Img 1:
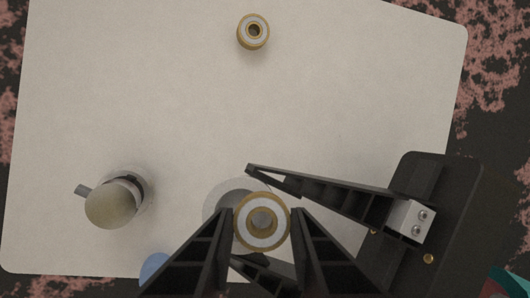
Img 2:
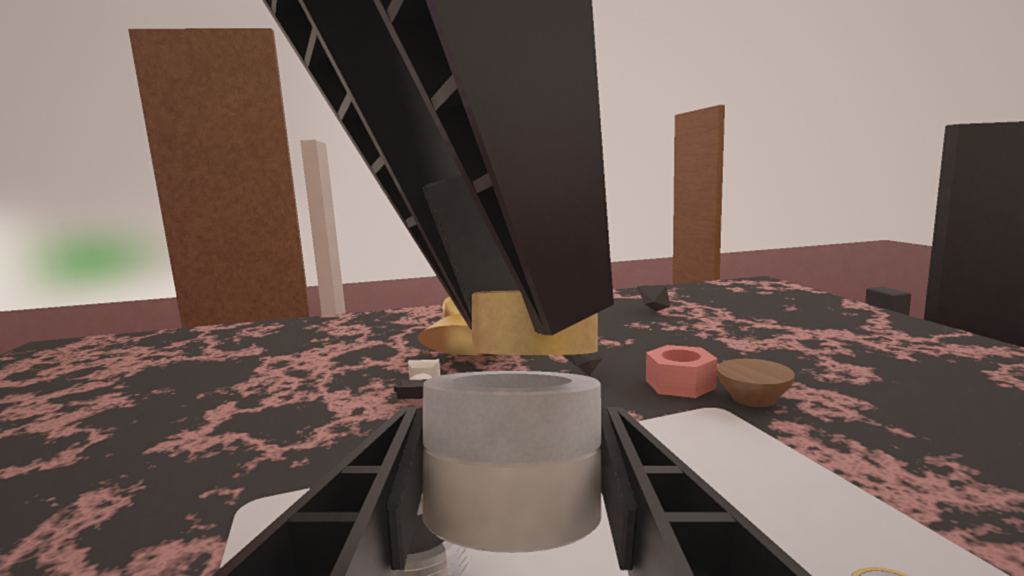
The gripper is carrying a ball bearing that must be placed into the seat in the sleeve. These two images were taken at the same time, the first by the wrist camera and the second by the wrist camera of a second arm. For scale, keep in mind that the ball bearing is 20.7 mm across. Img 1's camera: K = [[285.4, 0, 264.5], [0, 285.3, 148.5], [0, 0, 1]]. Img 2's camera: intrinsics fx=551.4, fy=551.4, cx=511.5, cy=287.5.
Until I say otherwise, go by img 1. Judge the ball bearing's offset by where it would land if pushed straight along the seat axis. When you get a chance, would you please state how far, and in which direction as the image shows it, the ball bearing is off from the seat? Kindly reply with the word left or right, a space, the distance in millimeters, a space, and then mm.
right 8.7 mm
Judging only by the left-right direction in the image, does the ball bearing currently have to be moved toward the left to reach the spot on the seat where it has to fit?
Yes
